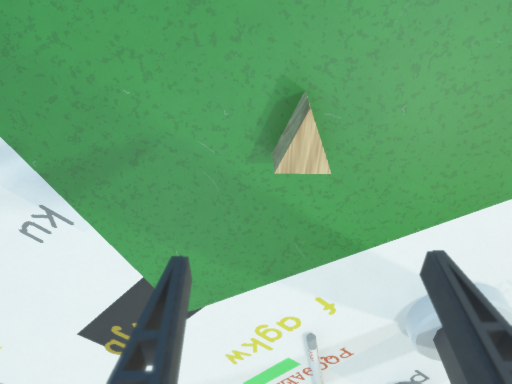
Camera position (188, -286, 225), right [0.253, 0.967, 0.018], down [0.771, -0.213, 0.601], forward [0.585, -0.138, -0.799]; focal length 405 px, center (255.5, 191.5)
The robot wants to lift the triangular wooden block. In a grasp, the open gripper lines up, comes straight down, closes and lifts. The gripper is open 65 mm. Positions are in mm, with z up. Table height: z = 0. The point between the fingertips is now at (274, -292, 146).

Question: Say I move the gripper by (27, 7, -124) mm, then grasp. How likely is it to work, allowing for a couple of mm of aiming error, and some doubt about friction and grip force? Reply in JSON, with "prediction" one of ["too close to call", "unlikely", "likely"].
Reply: {"prediction": "too close to call"}

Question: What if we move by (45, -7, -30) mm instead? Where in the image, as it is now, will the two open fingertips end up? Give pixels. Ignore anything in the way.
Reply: (221, 288) and (380, 284)

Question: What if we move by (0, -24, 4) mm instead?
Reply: (107, 295) and (339, 290)
